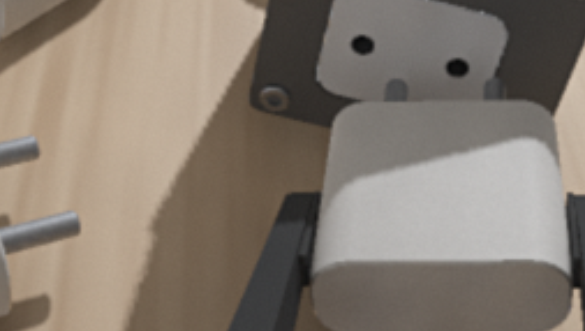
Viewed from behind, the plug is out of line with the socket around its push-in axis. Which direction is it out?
Counterclockwise
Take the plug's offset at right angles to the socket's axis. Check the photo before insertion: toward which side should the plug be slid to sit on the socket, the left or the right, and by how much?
The left, 7.3 mm
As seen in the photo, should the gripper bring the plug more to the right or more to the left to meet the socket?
It should bring it more to the left.
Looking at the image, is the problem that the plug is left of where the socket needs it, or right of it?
It's right of it.
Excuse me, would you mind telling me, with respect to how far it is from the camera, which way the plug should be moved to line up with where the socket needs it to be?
Nearer the camera
